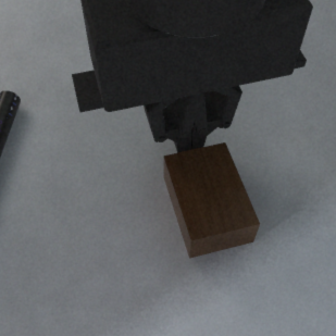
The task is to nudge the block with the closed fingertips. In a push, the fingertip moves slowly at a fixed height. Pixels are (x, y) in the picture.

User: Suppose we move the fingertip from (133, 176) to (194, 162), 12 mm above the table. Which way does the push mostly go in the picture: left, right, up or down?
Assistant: right

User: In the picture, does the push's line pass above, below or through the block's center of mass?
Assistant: Above it

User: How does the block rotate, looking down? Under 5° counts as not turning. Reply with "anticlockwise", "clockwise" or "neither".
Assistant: clockwise
